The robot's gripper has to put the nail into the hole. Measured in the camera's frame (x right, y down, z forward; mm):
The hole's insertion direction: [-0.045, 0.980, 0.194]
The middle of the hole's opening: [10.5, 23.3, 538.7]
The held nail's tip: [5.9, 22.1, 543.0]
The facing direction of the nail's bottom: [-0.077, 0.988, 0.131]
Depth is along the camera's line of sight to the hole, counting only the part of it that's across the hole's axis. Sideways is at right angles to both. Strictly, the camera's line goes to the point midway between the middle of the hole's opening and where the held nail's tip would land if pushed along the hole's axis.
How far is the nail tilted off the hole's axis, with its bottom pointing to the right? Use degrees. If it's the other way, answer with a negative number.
-2
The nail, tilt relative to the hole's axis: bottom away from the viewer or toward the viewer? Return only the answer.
Toward
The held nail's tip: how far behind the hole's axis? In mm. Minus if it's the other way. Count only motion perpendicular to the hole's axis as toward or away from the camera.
+4.3
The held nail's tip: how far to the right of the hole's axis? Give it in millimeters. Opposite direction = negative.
-4.7
